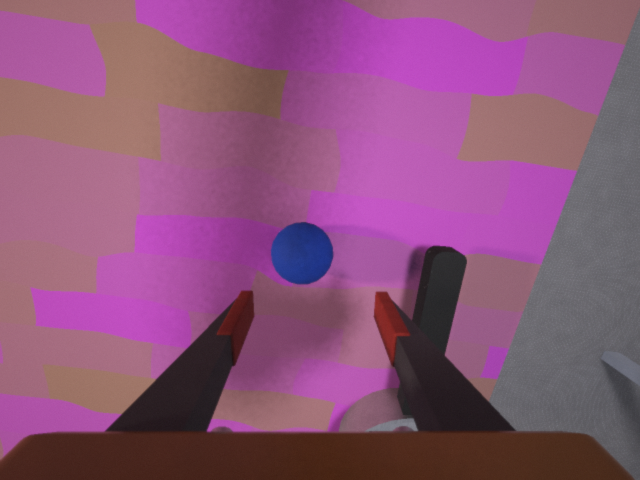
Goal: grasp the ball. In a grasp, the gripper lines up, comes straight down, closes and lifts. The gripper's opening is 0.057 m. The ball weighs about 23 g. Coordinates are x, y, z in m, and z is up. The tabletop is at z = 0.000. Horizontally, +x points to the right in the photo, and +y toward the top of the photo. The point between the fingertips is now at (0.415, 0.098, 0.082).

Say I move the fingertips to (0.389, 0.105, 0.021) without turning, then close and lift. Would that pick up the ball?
No.

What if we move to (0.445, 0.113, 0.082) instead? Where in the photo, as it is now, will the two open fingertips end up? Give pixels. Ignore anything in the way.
(316, 272) and (440, 273)

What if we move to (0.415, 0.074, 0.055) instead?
(266, 316) and (363, 317)

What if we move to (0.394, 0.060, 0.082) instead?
(216, 371) and (329, 372)

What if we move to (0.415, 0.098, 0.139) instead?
(212, 401) and (413, 401)

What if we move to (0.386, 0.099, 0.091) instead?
(184, 310) and (313, 310)

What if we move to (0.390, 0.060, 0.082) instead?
(208, 371) and (321, 371)

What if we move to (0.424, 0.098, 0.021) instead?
(286, 259) and (370, 260)

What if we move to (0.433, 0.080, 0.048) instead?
(296, 302) and (390, 303)
